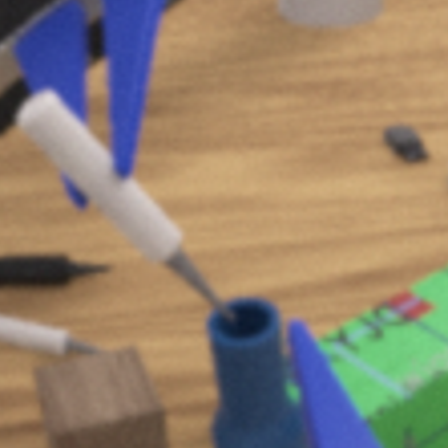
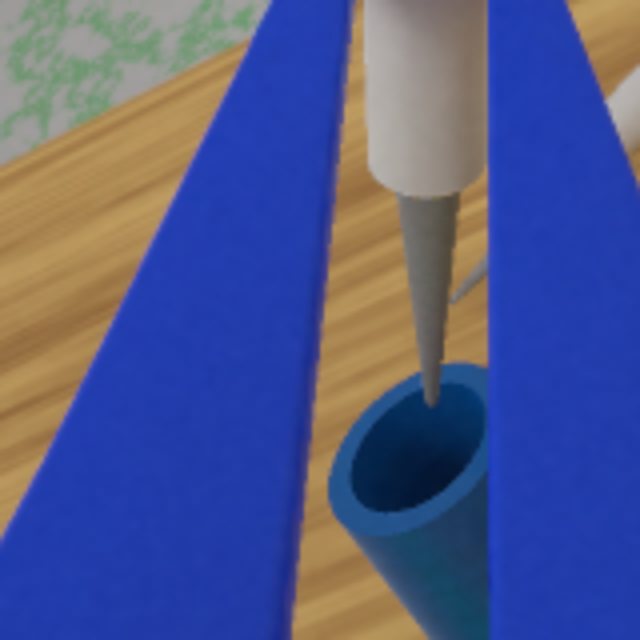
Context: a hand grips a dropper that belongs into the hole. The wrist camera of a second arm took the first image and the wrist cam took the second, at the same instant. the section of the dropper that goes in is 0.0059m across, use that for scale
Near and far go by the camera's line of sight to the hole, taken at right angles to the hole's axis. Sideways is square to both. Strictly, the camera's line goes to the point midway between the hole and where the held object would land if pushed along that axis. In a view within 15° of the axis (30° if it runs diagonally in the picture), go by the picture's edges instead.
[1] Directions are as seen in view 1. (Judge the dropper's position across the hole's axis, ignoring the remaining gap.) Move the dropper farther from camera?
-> Yes
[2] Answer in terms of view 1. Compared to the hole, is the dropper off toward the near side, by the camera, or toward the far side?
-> Toward the near side, 1.7 mm.
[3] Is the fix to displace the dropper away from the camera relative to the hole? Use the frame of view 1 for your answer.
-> Yes
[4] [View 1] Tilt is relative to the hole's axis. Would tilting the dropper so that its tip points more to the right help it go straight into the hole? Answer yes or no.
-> no
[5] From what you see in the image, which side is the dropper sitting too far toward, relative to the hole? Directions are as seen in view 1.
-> The left
